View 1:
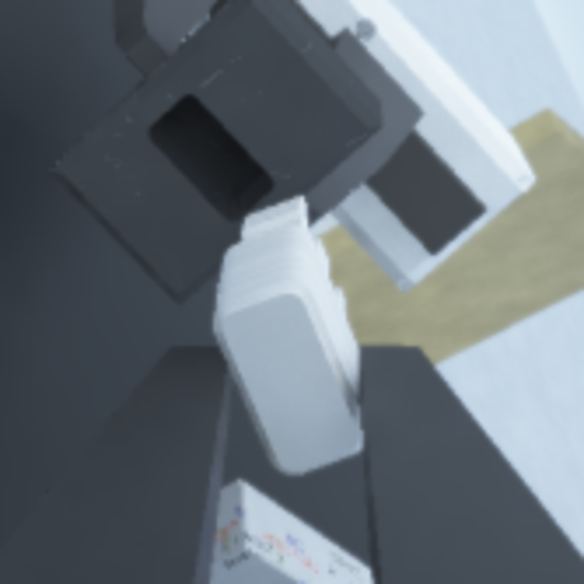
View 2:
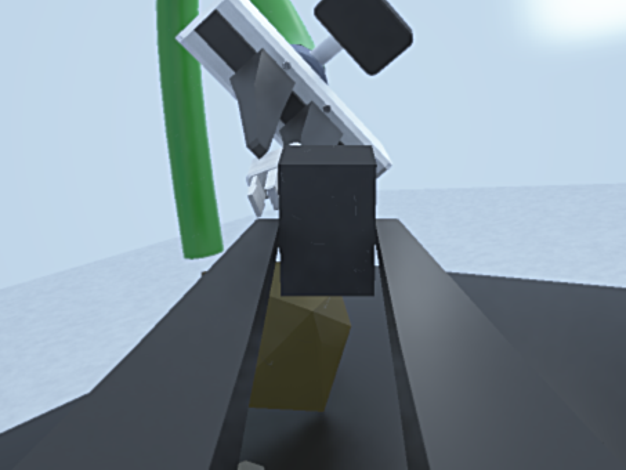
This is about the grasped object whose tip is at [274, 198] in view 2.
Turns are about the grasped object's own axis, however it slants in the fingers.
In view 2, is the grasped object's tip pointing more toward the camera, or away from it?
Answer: toward
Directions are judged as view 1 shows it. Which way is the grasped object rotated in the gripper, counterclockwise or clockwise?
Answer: counterclockwise
